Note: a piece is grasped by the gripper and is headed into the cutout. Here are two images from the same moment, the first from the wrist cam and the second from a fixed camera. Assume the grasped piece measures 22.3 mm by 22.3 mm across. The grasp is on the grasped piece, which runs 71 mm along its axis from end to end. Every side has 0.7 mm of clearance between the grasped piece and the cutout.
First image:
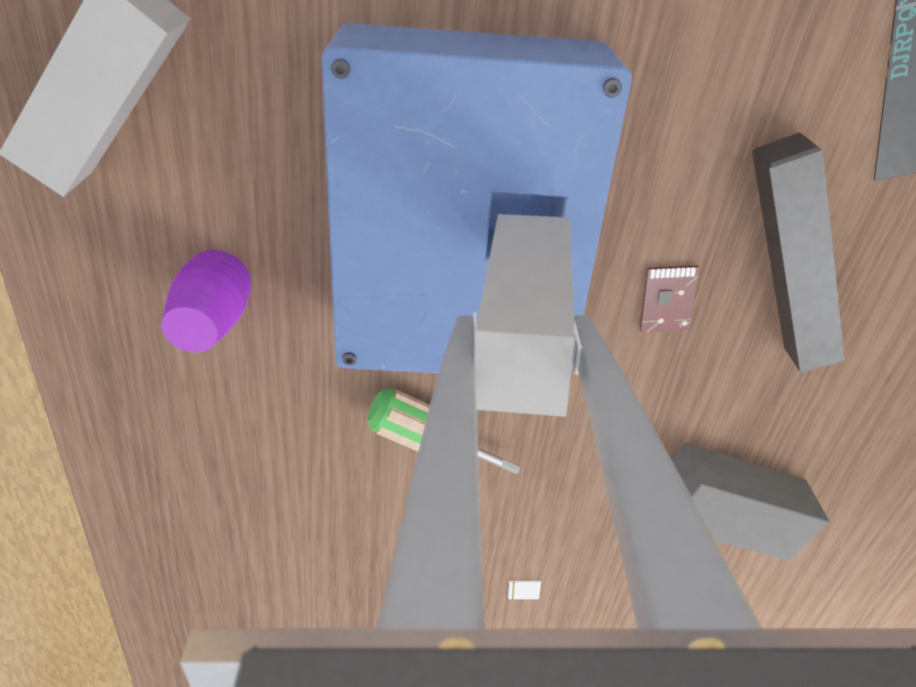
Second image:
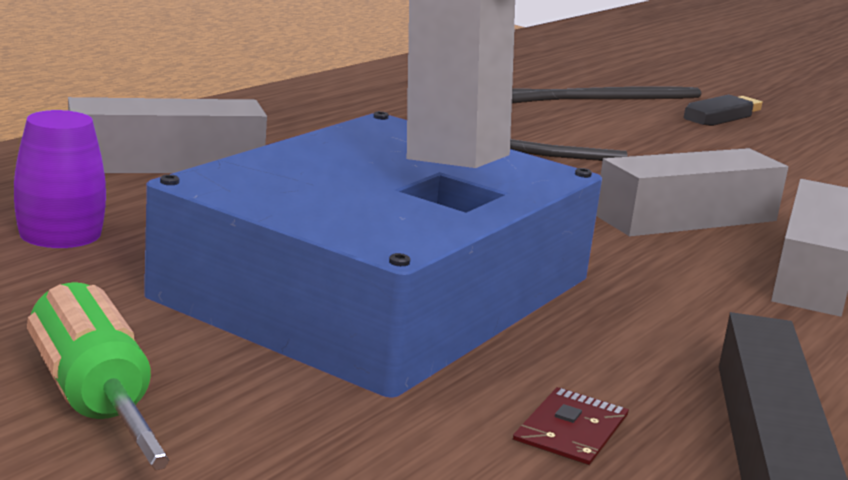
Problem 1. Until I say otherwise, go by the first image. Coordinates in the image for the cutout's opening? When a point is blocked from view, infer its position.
(524, 228)

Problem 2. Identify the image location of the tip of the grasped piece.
(531, 248)

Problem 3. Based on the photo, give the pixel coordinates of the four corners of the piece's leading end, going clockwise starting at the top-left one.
(498, 214), (570, 217), (564, 282), (495, 278)

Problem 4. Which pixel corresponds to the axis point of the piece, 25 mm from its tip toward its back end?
(529, 284)

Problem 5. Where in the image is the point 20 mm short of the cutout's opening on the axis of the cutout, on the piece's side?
(529, 257)

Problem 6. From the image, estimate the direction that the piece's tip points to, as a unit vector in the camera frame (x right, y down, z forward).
[0.12, -0.53, 0.84]

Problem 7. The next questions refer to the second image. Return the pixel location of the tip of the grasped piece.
(458, 156)

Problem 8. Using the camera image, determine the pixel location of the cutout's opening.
(452, 191)

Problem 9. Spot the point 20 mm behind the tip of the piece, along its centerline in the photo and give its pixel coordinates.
(460, 88)

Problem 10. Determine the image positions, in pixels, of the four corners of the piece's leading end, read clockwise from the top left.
(406, 158), (443, 146), (509, 154), (475, 168)

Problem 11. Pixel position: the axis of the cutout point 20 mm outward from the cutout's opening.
(459, 127)

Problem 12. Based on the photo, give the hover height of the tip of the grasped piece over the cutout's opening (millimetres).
11.6

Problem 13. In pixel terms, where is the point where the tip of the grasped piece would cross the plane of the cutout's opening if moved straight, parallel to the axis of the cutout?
(454, 194)

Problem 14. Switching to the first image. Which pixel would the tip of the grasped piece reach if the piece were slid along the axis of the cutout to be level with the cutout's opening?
(528, 232)

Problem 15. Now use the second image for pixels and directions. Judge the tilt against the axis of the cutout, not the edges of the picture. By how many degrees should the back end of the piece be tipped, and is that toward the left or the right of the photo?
5°, toward the right.

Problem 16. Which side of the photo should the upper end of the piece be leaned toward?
The right.

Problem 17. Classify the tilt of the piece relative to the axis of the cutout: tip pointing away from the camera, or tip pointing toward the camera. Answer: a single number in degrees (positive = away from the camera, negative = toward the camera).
-6

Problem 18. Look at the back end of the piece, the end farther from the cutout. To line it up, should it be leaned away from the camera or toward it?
Toward it

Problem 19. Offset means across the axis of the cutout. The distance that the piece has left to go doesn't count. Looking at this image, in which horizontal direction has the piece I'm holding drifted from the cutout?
To the right.

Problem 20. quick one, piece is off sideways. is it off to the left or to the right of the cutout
to the right

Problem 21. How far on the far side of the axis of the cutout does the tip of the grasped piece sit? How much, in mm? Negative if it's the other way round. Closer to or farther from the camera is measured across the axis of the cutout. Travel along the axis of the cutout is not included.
-2.0

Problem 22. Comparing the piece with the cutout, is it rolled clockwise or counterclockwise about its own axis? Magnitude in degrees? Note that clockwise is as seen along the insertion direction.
4 degrees counterclockwise

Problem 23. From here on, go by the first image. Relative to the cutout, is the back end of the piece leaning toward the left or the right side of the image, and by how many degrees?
Toward the left side, 6 degrees

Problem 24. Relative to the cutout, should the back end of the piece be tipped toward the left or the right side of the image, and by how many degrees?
Toward the right side, 6 degrees
